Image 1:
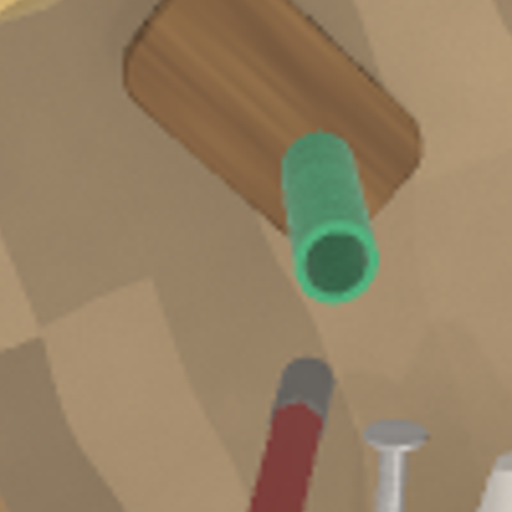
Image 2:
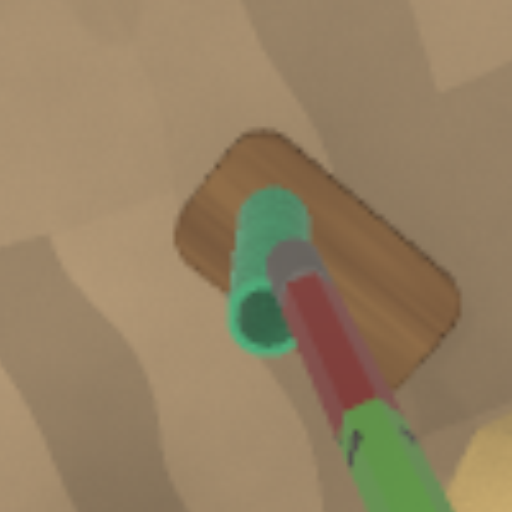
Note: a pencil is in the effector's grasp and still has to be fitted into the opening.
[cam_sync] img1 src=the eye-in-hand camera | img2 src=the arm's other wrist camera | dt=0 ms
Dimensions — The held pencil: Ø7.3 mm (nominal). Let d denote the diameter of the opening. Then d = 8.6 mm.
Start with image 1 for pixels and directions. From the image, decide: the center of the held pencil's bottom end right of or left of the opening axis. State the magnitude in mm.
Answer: Left, 6.4 mm
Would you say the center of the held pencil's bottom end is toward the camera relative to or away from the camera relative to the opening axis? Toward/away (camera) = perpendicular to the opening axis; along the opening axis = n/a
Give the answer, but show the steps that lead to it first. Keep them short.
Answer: Image 1: leading end at (308, 379), opening at (336, 263)
Image 2: leading end at (291, 263), opening at (267, 317)
Let g be the gap along the axis, d the offset away from image 1's camera, and s the offset to the right in image 1
s ≈ -6.4 mm
In image 1 it looks 13.8 mm out along the axis: 0.35 g + 0.94 d + 0.03 s = 13.8
In image 2 it looks -7.1 mm out along the axis: 0.36 g - 0.89 d + 0.29 s = -7.1
Solving: g = 11.6 mm, d = 10.6 mm
So: Away
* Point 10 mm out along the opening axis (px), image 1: (341, 290)
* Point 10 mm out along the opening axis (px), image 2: (265, 345)
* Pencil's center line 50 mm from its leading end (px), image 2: (362, 411)
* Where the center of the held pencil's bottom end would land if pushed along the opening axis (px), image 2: (292, 234)
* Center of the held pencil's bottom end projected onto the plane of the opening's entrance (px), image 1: (303, 345)
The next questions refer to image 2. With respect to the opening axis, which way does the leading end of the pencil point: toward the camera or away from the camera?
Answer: Away
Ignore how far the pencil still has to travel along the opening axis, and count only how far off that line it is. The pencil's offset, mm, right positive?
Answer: 2.9 mm
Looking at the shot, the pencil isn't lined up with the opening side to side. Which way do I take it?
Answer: Left
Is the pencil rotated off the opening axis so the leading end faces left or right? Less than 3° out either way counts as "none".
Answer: Left
